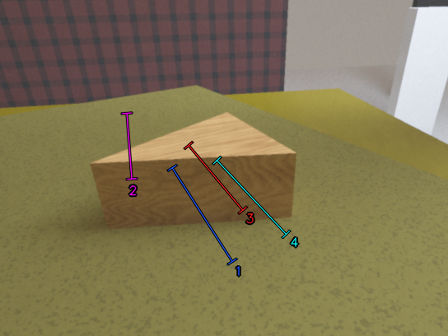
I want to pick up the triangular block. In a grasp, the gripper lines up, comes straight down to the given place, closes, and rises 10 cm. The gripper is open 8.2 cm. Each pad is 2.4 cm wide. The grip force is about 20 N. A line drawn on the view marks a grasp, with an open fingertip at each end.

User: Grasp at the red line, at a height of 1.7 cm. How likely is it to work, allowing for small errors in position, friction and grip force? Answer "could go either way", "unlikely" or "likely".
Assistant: likely
